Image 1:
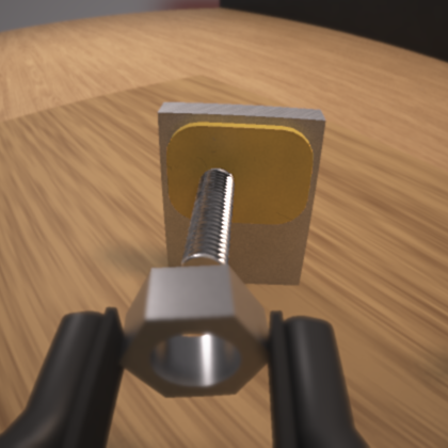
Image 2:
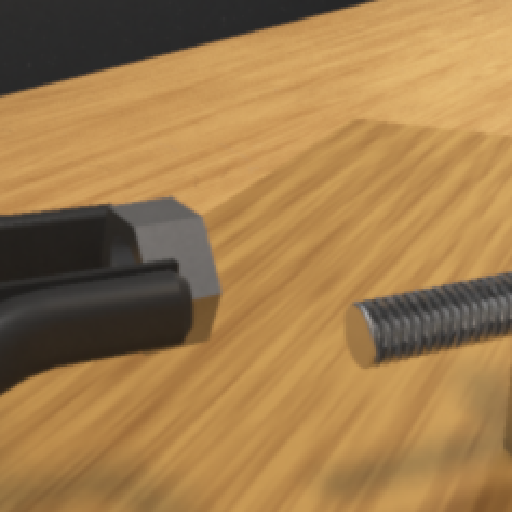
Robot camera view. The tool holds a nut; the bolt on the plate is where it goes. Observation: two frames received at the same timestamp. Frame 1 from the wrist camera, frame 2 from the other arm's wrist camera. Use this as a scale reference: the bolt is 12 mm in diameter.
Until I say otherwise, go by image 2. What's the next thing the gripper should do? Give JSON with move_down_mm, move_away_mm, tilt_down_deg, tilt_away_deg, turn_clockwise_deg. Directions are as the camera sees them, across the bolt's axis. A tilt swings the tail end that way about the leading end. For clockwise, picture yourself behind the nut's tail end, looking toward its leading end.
{"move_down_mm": 15.5, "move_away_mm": 9.9, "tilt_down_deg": -2, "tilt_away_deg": 7, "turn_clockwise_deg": 0}
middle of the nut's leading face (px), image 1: (194, 311)
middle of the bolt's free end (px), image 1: (203, 274)
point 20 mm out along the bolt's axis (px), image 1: (194, 338)
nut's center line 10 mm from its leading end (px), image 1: (195, 361)
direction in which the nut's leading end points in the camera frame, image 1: [-0.09, -0.49, 0.87]
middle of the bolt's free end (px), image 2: (357, 336)
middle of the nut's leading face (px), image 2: (191, 268)
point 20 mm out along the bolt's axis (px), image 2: (246, 359)
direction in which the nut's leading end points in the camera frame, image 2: [0.86, -0.21, 0.47]
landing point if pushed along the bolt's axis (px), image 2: (363, 239)
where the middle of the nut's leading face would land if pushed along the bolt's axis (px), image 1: (209, 212)
